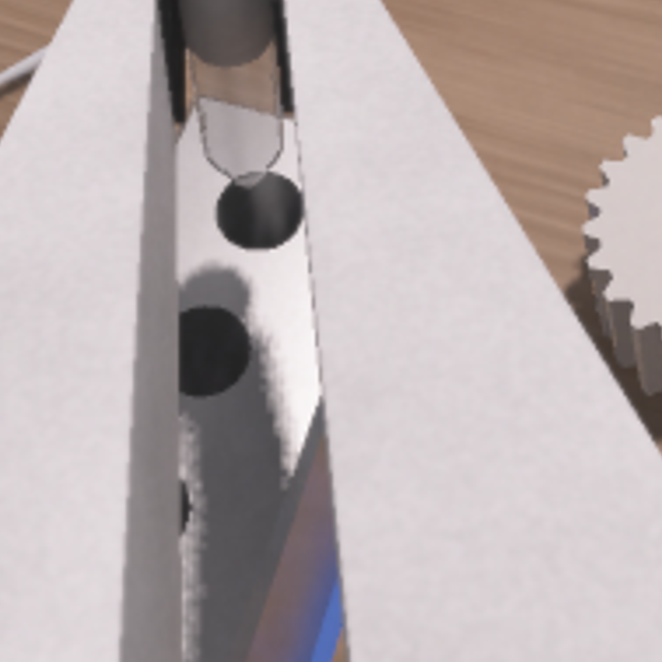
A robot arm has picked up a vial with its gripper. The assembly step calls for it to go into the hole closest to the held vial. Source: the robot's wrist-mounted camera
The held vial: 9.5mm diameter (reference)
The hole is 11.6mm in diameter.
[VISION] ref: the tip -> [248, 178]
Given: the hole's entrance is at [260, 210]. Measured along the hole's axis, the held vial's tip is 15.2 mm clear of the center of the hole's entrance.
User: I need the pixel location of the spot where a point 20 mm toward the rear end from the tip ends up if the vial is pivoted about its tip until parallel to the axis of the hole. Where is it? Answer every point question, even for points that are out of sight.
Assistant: [232, 82]
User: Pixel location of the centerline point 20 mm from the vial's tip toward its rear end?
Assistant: [236, 86]
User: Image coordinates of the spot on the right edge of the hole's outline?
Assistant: [304, 202]
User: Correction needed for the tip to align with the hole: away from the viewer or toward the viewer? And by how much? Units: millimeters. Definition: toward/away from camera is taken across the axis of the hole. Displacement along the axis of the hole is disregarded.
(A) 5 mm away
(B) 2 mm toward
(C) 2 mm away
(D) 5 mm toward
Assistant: A
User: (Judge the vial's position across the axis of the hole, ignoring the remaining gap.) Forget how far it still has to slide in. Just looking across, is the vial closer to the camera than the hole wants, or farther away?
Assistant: closer
